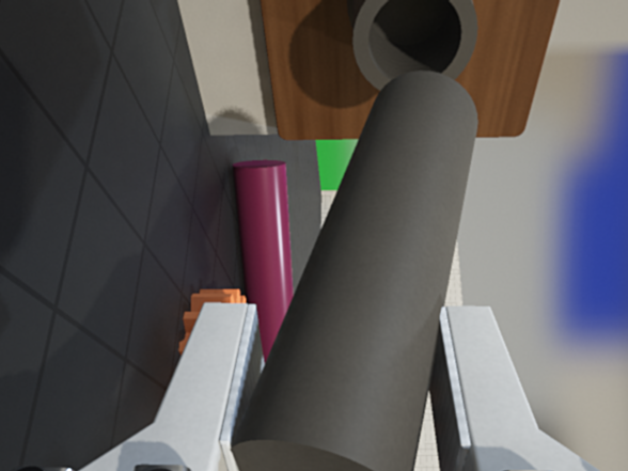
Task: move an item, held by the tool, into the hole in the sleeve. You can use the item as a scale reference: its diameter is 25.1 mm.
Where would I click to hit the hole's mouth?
(414, 40)

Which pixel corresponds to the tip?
(423, 123)

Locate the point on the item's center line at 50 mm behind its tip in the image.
(377, 276)

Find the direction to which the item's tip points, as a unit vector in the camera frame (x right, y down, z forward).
[0.25, -0.76, 0.59]

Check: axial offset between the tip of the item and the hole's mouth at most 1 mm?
no

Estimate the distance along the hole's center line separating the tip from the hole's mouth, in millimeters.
44.9 mm

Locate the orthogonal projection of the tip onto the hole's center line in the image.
(427, 127)

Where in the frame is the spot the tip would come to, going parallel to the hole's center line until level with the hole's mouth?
(410, 36)

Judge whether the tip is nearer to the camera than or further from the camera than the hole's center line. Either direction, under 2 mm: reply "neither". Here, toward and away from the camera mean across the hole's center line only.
neither

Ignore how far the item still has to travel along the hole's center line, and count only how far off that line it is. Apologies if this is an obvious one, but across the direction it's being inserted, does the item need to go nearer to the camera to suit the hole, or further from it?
further

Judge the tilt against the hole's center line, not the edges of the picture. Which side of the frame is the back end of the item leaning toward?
Left

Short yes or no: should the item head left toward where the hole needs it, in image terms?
No

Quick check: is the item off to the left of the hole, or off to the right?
It's off to the left.
